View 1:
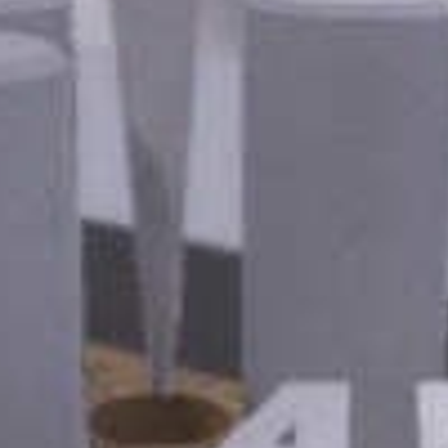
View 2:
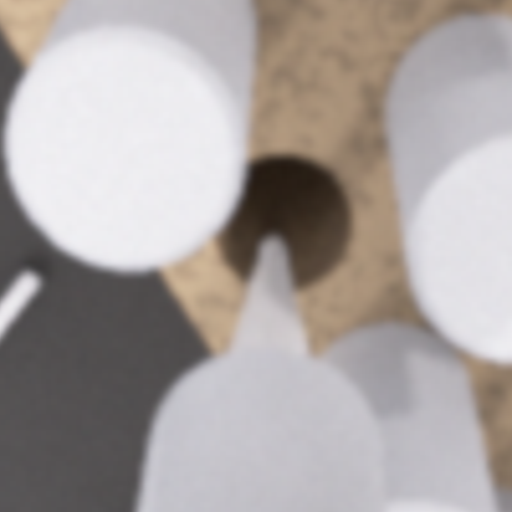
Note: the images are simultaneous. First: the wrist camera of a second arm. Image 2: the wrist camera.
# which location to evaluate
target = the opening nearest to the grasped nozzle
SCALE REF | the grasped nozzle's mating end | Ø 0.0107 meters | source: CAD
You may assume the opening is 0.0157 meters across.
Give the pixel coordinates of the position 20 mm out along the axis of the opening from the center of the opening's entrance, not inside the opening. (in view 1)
(155, 233)
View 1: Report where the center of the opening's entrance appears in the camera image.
(158, 418)
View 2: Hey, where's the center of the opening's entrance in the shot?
(282, 224)
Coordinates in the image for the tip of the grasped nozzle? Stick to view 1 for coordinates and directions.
(162, 391)
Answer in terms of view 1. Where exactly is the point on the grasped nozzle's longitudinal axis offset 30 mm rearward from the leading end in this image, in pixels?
(157, 107)
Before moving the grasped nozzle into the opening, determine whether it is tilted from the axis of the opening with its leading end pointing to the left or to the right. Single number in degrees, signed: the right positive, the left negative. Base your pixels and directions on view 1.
0
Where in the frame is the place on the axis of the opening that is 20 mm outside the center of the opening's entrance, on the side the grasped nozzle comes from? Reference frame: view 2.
(280, 289)
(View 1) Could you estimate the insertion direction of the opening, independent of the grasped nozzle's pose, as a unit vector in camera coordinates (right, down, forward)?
[-0.03, 0.92, 0.38]
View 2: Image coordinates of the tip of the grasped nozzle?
(273, 247)
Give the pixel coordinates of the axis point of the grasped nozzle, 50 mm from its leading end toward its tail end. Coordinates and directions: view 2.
(265, 445)
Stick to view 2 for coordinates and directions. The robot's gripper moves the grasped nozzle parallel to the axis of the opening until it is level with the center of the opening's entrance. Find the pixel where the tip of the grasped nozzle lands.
(273, 240)
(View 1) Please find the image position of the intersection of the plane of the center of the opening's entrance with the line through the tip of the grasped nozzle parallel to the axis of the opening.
(162, 412)
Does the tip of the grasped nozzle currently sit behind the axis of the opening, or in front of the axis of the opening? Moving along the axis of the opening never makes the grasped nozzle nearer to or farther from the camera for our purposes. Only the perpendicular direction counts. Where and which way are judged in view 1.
Behind
